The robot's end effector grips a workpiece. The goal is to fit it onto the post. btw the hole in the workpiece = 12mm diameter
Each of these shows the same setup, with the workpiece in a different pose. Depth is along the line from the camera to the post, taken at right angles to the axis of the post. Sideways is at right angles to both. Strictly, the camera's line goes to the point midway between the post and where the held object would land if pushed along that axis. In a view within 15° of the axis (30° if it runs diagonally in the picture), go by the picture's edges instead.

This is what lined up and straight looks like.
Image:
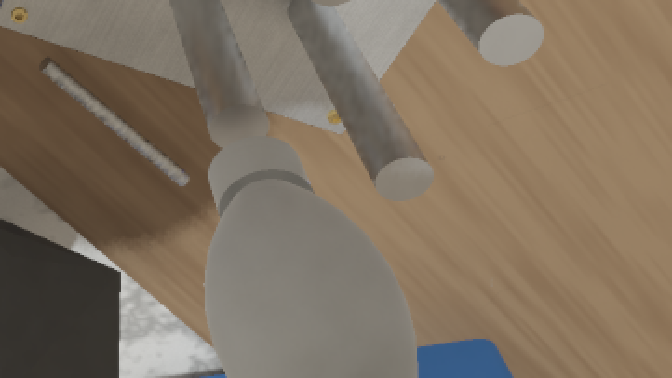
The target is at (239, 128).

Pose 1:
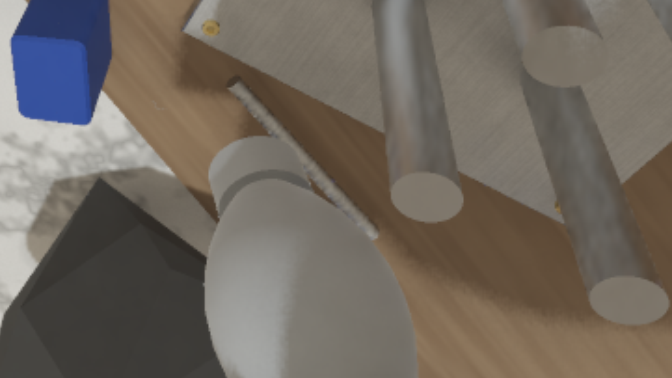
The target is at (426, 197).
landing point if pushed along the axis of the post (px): (255, 160)

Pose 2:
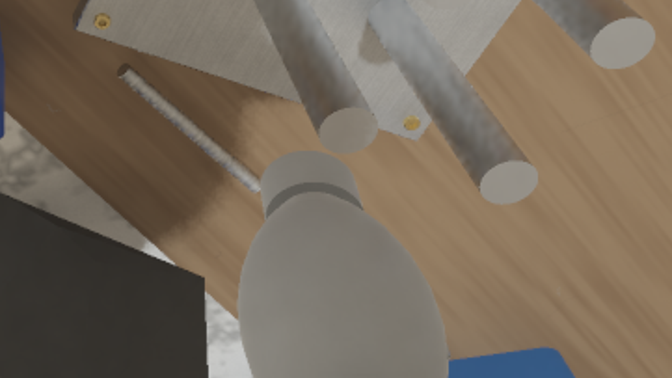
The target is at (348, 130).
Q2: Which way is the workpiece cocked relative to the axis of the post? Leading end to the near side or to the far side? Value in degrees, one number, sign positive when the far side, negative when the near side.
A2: 6
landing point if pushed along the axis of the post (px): (286, 136)

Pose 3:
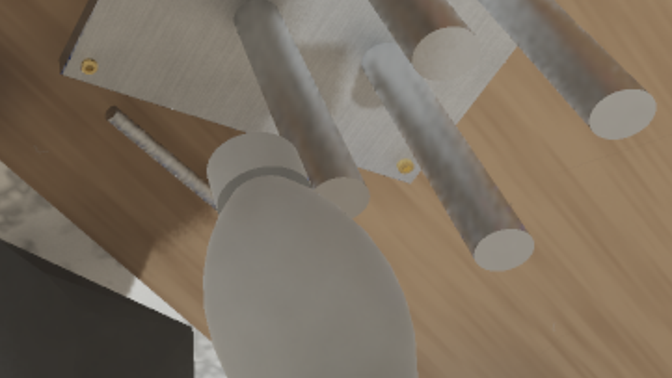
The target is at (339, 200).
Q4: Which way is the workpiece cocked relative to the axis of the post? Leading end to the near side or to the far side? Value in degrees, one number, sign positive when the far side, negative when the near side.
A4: -1
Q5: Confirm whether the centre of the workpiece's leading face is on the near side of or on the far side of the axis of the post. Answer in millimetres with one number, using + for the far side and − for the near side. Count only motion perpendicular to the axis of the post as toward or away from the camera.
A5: -17.0
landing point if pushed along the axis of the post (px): (248, 155)

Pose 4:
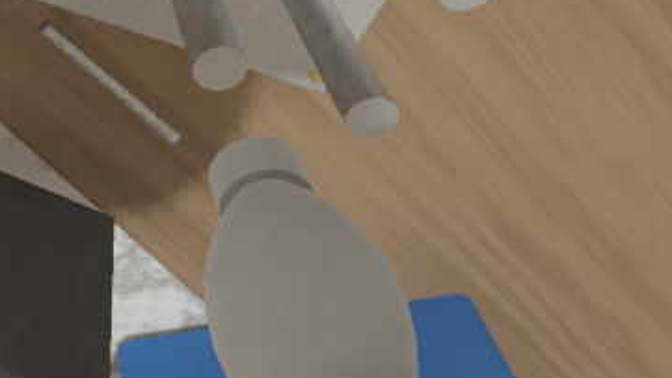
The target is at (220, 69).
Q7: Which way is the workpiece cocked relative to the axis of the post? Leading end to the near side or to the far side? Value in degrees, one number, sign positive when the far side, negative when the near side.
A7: 0
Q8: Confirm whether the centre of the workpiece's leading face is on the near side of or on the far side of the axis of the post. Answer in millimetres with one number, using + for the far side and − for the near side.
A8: 0.0
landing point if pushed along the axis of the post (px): (219, 69)

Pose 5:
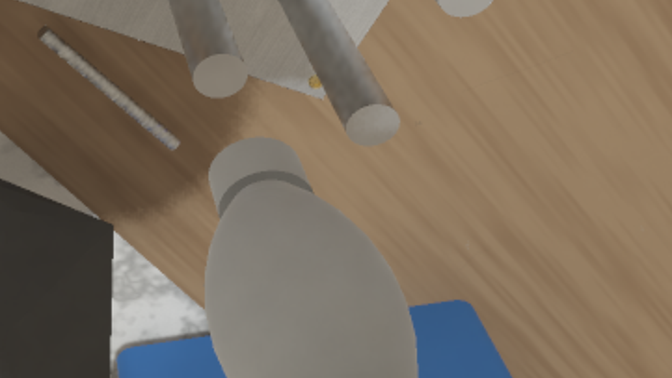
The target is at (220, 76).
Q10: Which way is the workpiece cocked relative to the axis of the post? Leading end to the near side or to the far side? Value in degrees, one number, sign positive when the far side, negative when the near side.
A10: 0
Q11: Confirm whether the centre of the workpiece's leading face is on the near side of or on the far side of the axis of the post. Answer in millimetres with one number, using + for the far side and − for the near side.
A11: -0.1
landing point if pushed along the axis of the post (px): (220, 75)

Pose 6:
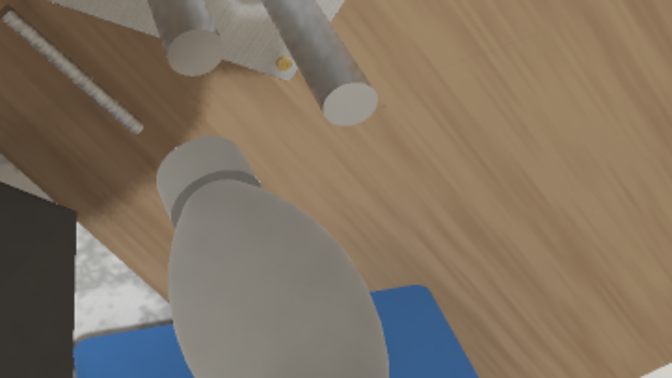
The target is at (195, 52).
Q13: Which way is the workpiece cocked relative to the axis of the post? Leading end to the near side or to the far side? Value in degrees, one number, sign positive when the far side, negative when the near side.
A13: -3
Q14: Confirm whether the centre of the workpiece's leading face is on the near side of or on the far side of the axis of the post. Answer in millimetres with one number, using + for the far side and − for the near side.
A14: 6.4
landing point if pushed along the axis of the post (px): (172, 88)

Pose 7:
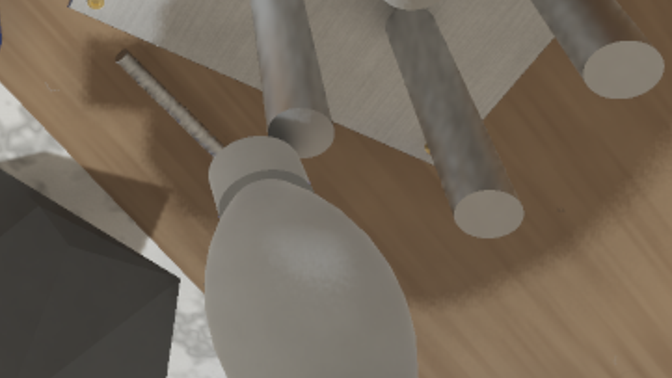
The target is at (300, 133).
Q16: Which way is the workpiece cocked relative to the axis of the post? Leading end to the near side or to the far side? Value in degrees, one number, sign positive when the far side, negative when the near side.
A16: -3
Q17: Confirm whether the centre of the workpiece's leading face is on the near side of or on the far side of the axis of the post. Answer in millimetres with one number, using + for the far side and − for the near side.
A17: 4.5
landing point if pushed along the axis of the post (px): (252, 156)
